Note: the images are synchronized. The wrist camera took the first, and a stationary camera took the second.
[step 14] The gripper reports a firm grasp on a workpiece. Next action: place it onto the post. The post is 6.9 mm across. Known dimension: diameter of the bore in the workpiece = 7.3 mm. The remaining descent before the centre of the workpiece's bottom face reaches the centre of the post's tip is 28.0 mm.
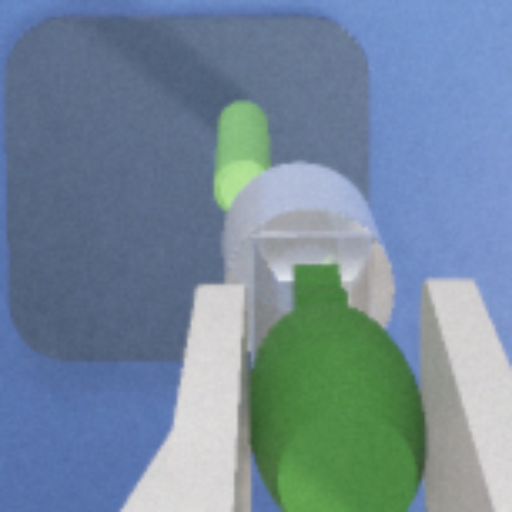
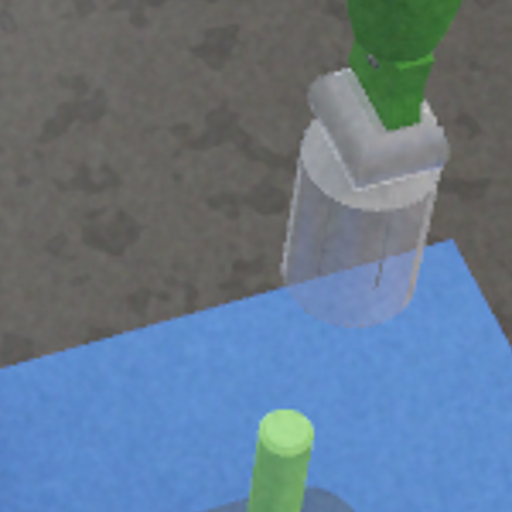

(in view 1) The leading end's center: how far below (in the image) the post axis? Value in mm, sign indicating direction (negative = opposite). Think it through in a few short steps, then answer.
Leading end at (298, 236), post at (242, 190)
Gap along the axis ≈ 28.0 mm
Pushed straight on, it lands at (292, 178)
Its miss has a component of 11.6 px up in the image
Scale that way ≈ 8.32 px/mm
Offset = 11.6 / 8.32 = 1.4 mm
Answer: -1.4
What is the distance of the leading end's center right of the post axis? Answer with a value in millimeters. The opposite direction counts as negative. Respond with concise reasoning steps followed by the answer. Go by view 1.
Leading end at (298, 236), post at (242, 190)
Gap along the axis ≈ 28.0 mm
Pushed straight on, it lands at (292, 178)
Its miss has a component of 49.2 px right
Scale that way ≈ 8.5 px/mm
Offset = 49.2 / 8.5 = 5.8 mm
Answer: 5.8
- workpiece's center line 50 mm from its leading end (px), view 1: (328, 384)
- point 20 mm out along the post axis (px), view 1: (242, 231)
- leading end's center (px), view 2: (348, 274)
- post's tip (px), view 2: (286, 428)
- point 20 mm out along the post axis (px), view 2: (301, 336)
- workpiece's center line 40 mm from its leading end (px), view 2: (392, 47)
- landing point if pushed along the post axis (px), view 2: (325, 407)
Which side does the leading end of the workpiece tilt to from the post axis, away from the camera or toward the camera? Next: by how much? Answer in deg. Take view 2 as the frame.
toward, 1°
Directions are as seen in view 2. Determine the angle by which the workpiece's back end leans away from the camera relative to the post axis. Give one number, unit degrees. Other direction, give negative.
1
